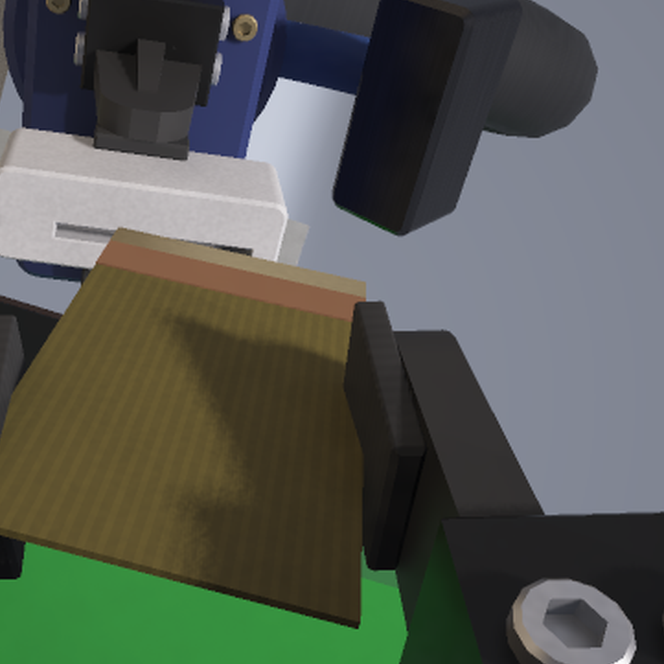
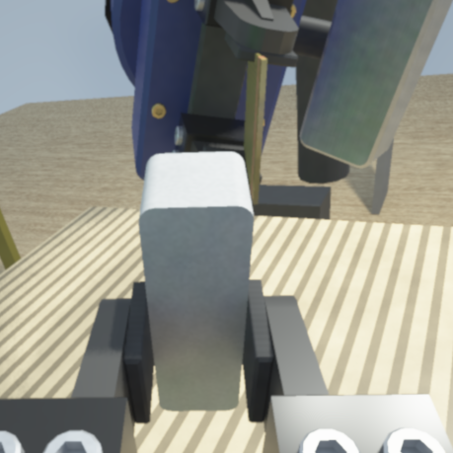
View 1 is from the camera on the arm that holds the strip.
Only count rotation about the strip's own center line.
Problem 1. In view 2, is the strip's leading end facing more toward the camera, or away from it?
toward
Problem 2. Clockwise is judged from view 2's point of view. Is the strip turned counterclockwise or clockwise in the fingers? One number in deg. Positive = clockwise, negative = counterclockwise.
-11
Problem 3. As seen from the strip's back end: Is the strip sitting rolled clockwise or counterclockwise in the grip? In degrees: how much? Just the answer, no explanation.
clockwise, 11°
